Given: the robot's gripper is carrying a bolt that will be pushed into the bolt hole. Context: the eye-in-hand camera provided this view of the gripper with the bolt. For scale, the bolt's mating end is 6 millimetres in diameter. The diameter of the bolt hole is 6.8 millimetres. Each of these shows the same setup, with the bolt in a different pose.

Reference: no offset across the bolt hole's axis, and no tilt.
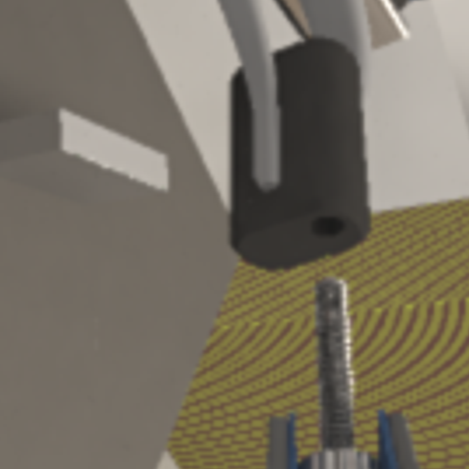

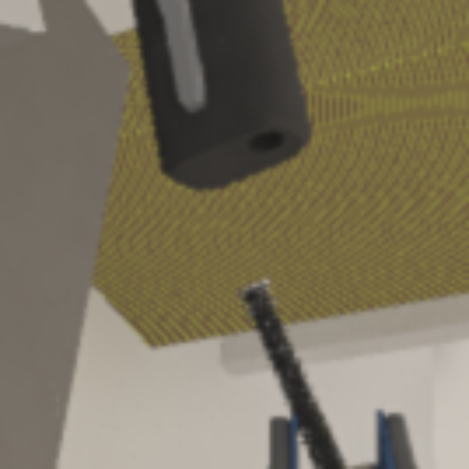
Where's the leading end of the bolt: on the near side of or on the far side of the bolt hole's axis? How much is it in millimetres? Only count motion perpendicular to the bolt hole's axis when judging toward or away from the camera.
far side, 3 mm
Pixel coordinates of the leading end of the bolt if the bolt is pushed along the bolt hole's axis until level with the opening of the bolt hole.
(226, 157)
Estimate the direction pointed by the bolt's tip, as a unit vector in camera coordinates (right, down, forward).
[-0.40, -0.92, 0.01]

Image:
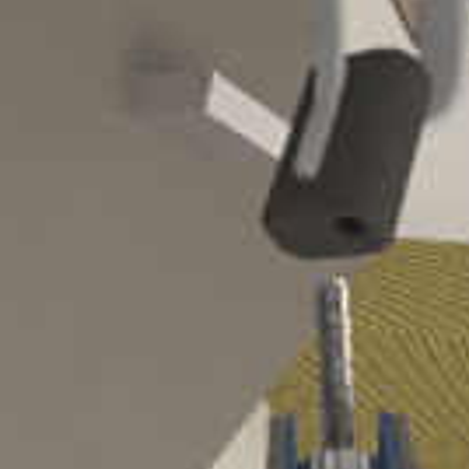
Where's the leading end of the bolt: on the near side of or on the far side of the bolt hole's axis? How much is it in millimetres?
near side, 7 mm
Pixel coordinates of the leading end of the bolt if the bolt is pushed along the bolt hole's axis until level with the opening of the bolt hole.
(352, 206)
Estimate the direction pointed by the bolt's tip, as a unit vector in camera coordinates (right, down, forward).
[0.00, -0.88, 0.48]

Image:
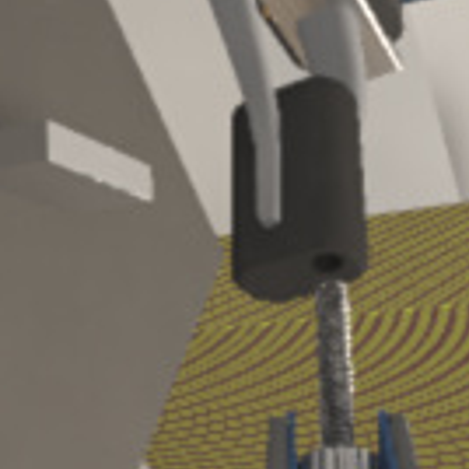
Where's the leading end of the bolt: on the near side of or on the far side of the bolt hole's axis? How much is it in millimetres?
near side, 7 mm
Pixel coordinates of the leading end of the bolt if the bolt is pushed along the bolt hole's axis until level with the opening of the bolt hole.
(328, 243)
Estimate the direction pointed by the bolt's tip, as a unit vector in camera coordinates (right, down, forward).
[0.01, -0.86, 0.51]

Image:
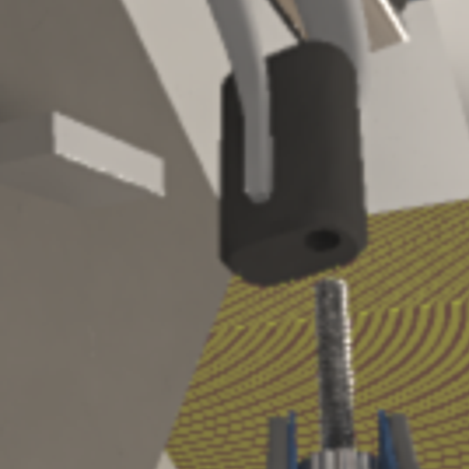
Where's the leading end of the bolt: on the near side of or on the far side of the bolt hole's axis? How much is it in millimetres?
far side, 8 mm
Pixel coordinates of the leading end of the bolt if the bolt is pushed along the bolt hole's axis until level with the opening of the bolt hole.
(328, 264)
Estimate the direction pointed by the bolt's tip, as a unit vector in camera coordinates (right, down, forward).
[0.00, -0.88, 0.48]

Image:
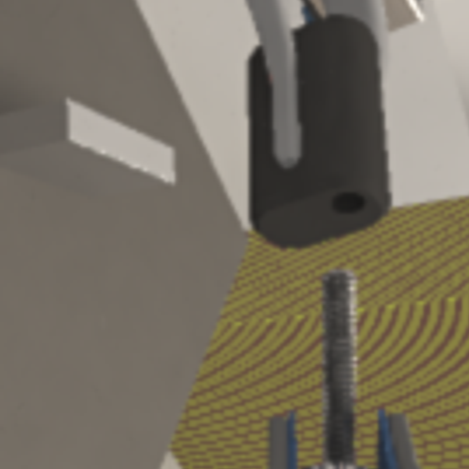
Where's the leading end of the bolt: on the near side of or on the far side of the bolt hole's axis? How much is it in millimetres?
near side, 3 mm
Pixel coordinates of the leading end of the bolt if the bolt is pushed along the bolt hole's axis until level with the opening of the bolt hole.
(334, 193)
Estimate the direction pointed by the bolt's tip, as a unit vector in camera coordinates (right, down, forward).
[0.03, -0.95, 0.30]

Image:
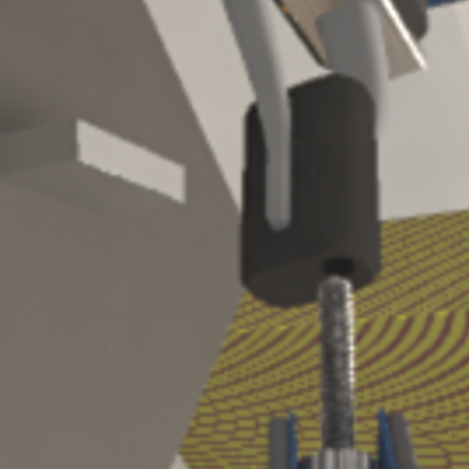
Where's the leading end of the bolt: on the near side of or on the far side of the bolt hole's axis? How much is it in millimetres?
near side, 3 mm
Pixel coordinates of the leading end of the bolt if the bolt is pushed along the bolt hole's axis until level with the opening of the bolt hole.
(334, 258)
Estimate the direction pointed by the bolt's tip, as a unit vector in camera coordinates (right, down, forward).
[0.03, -0.88, 0.48]

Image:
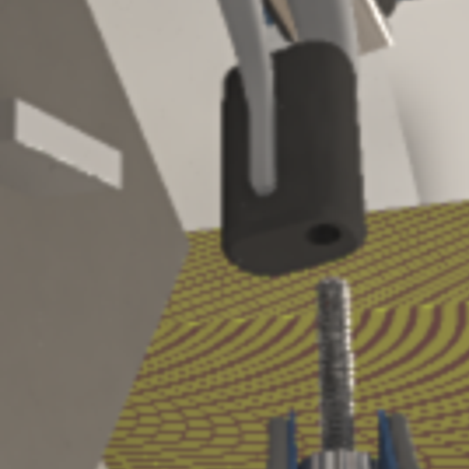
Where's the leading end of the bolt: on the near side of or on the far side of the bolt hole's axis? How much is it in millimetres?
far side, 3 mm
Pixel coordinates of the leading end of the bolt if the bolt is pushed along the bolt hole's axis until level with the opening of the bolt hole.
(329, 245)
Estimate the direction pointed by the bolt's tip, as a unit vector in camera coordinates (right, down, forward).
[0.01, -0.88, 0.47]
